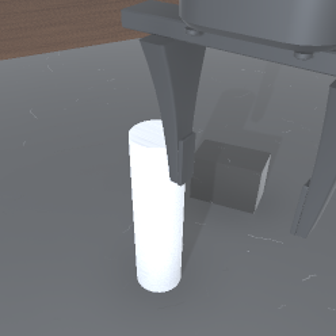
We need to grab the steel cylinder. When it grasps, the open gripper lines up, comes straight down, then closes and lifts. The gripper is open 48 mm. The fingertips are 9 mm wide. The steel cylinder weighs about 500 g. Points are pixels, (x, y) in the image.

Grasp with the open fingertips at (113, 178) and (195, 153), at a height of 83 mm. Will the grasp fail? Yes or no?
No
